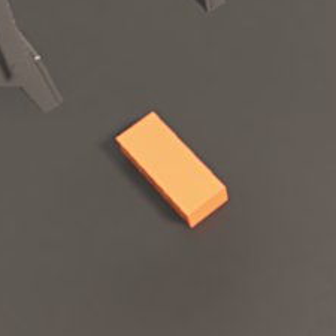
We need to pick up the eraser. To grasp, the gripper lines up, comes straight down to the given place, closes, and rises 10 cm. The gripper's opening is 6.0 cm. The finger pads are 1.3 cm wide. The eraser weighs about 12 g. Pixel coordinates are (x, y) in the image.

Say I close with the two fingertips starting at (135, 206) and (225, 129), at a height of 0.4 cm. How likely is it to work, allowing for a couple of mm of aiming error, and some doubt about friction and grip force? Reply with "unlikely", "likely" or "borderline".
likely
